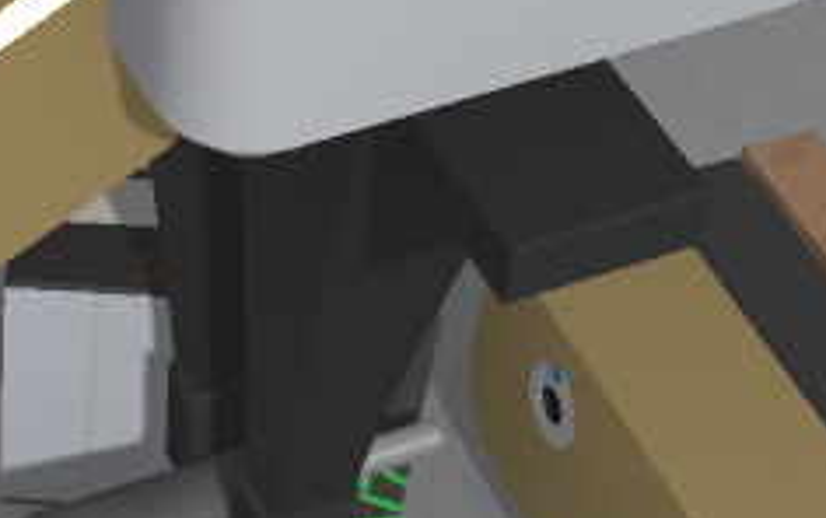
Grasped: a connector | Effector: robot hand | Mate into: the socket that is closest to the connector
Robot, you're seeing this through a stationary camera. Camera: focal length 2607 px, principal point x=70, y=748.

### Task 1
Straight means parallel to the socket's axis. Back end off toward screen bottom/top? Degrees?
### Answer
Toward screen bottom, 2°

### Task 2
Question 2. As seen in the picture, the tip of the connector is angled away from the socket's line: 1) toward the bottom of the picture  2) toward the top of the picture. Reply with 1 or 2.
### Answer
2

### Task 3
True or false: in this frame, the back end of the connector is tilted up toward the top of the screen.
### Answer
False
